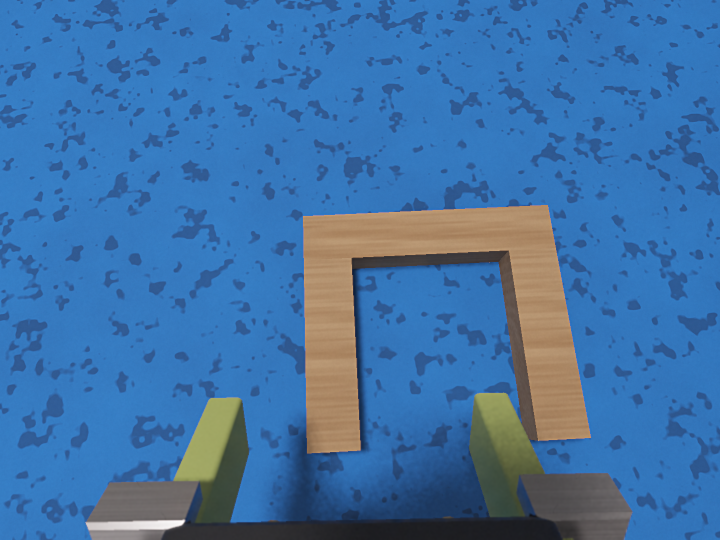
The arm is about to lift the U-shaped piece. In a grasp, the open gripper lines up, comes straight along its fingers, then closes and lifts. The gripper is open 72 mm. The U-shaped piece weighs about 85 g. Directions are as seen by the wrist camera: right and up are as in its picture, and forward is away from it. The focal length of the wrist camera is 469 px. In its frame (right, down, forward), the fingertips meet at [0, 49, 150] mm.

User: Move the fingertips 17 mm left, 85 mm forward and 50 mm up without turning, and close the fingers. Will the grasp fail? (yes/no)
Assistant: no
